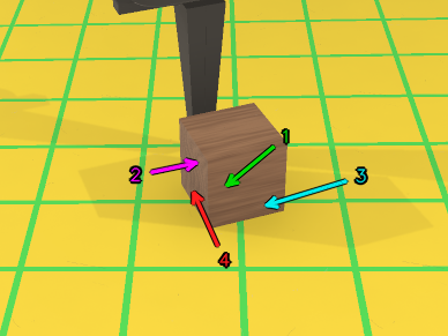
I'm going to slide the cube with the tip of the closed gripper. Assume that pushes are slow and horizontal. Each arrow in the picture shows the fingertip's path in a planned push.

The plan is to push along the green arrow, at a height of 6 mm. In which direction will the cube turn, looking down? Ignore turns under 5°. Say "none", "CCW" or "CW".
CCW
